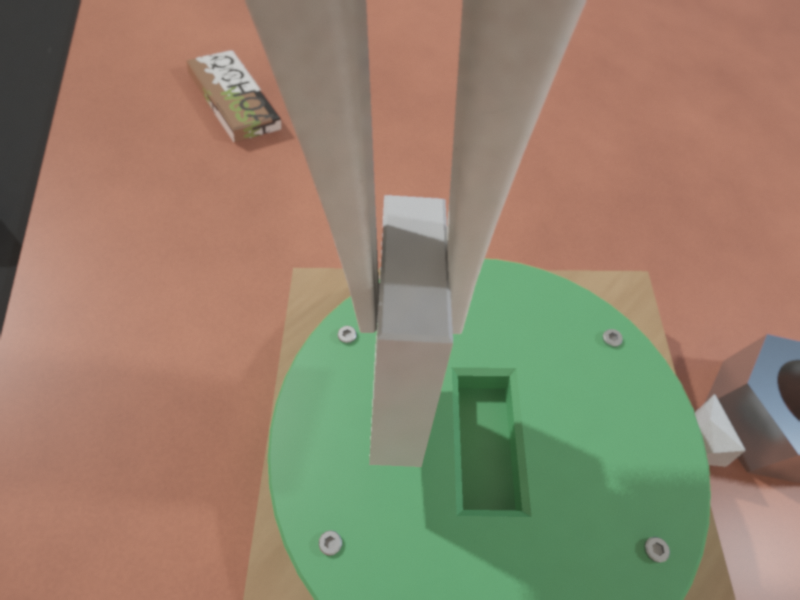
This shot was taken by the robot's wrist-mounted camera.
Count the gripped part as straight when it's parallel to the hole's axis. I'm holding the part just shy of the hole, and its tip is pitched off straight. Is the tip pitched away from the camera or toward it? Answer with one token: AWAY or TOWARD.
TOWARD
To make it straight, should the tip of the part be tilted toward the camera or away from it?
The tip should be tilted 8° away from the camera.
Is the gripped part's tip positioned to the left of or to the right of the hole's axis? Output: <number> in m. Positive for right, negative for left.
-0.0188
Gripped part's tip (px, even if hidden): [396, 400]
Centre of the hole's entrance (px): [488, 436]
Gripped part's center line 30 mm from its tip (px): [409, 301]
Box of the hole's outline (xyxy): [458, 373, 523, 509]
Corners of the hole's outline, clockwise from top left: [458, 373], [510, 373], [523, 509], [463, 508]
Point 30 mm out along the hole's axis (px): [513, 377]
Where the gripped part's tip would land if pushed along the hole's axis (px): [397, 423]
